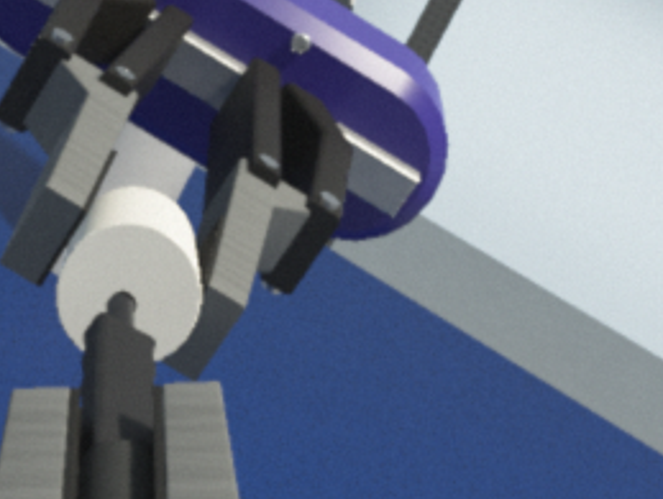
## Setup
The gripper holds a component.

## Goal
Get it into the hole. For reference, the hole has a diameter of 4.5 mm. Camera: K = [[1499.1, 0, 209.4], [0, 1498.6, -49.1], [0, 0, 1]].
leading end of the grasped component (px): (120, 305)
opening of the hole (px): (122, 305)
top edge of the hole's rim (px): (122, 290)
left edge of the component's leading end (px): (105, 305)
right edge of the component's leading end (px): (134, 305)
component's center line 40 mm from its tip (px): (116, 482)
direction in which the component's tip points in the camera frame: [-0.05, -0.31, 0.95]
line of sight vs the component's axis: 31°
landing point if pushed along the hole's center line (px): (122, 281)
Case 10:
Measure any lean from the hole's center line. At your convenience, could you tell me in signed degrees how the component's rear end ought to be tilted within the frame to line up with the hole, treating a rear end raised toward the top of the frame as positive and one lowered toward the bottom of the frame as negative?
+19°
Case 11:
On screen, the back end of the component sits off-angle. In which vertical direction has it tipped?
Down
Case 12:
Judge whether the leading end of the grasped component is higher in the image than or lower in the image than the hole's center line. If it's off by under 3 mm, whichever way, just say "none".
higher
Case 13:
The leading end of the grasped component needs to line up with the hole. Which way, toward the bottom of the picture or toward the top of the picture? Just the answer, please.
down
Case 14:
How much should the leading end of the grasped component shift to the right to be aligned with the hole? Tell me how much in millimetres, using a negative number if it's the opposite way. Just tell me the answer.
-0.1
